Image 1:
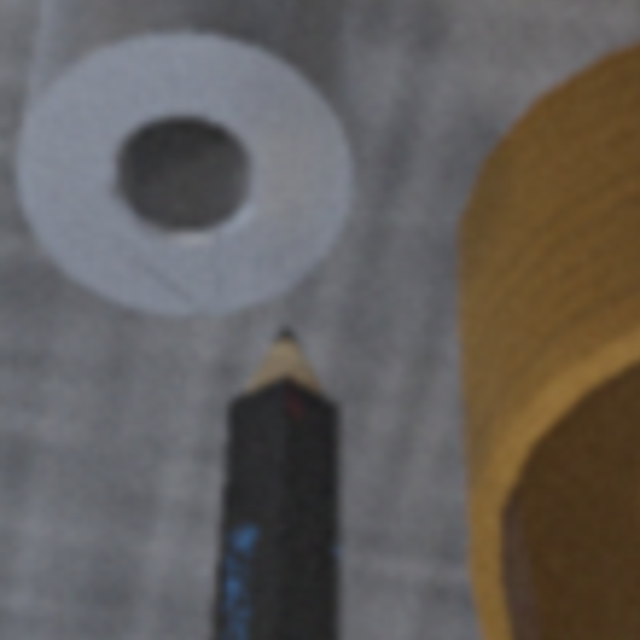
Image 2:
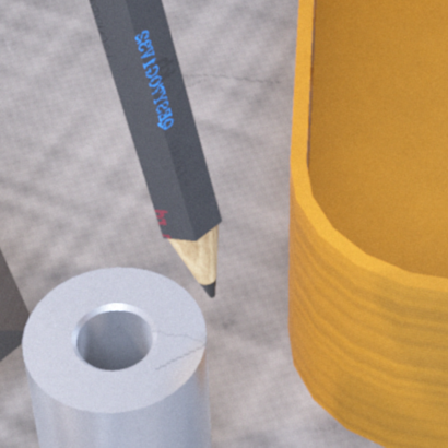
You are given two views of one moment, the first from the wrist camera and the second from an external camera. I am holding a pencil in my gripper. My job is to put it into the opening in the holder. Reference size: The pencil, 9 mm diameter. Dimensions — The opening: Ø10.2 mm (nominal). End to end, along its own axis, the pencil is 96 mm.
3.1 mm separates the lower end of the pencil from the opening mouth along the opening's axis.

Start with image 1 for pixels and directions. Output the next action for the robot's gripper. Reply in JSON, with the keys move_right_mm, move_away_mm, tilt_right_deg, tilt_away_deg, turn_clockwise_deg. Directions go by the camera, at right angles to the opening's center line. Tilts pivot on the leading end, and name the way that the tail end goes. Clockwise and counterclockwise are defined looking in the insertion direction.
{"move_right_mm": -8.1, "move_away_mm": -11.1, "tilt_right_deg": 0, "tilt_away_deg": 10, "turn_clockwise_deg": 0}
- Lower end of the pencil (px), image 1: [286, 334]
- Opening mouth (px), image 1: [184, 180]
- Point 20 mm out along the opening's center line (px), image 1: [170, 347]
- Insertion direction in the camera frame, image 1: [0.05, -0.67, 0.74]
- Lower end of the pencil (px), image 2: [212, 295]
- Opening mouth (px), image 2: [114, 337]
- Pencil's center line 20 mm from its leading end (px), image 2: [181, 189]
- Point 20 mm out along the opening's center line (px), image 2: [103, 236]
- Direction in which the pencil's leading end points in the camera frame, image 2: [0.18, 0.74, 0.65]
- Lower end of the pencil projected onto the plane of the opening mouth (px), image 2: [212, 310]
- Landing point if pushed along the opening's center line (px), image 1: [287, 309]

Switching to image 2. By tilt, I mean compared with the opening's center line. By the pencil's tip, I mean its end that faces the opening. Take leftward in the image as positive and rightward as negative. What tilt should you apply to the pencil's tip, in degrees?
9°

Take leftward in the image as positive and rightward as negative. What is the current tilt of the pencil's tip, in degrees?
-9°
